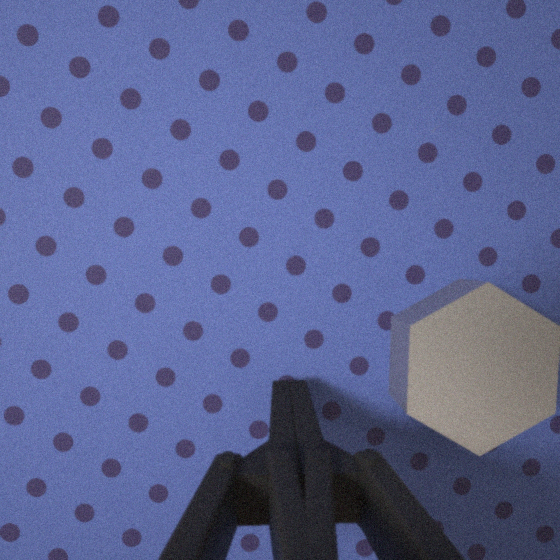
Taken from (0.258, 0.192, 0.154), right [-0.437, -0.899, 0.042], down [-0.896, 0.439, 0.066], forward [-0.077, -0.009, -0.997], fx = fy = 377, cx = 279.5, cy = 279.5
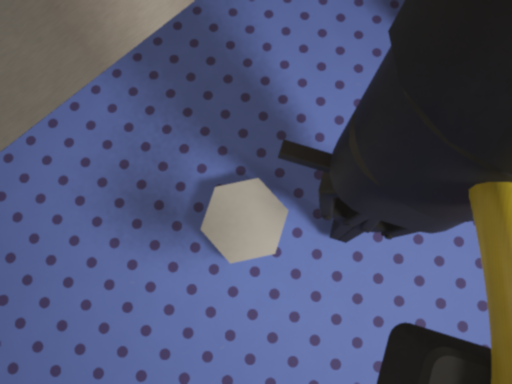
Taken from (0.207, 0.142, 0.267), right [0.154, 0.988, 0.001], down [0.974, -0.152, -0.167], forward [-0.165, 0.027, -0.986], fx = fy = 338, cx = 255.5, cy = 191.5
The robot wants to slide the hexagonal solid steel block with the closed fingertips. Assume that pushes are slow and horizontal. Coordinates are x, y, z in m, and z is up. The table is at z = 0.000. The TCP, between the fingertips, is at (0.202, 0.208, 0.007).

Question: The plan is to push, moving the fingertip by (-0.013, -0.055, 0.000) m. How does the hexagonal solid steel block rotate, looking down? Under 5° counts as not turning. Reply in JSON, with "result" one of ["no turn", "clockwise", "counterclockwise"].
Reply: {"result": "no turn"}
